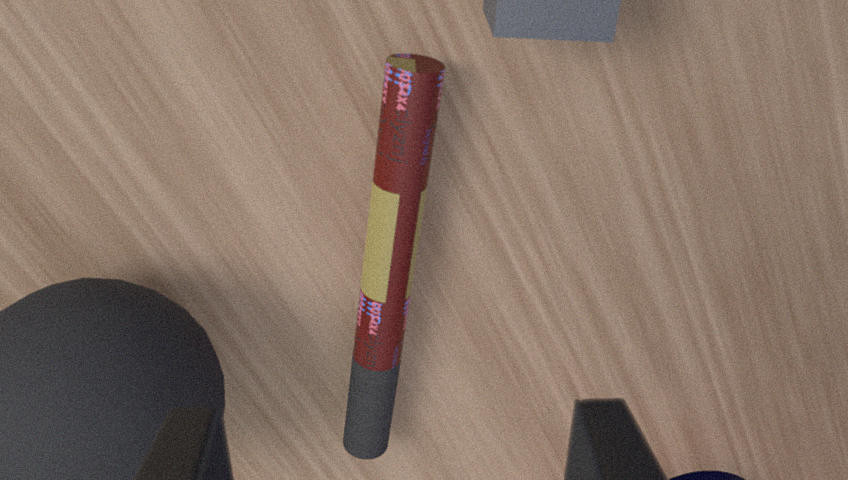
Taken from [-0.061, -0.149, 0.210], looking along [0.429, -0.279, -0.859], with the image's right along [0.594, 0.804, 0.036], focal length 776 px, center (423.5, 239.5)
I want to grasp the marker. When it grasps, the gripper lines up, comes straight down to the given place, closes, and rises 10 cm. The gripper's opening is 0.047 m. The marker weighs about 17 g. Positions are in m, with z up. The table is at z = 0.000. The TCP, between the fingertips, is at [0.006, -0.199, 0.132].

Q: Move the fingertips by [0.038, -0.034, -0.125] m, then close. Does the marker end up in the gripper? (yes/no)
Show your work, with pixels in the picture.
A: Open fingertips: [307, 278] and [458, 276]
Their height above the table: 0.008 m
Way in: clear.
The fingers overlap it by 0.008 m from their tips.
Width at the pads: 0.018 m
Once gripped, the pads press on it about 5° from head-on.
Weight: about 17 g
Center of mass: [386, 281], 0.001 m horizontally from the middle of where it's gripped
The pads can hold that.
Answer: yes

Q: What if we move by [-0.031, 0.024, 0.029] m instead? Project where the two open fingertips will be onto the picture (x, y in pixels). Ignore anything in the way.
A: [122, 394] and [687, 383]

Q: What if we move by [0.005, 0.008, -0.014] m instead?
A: [305, 398] and [606, 392]

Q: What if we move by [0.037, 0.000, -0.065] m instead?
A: [393, 343] and [593, 340]

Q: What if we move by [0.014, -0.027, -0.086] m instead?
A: [252, 285] and [438, 283]

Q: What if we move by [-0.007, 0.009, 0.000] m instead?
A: [242, 408] and [593, 401]
